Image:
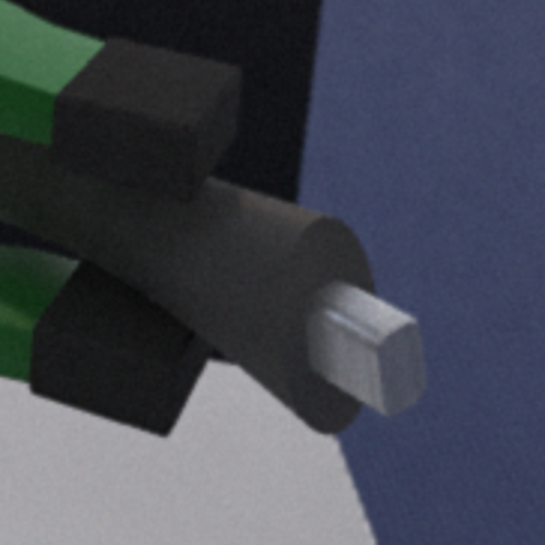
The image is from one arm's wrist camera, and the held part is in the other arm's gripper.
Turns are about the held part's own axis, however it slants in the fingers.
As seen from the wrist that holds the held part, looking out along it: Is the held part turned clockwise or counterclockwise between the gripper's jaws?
clockwise
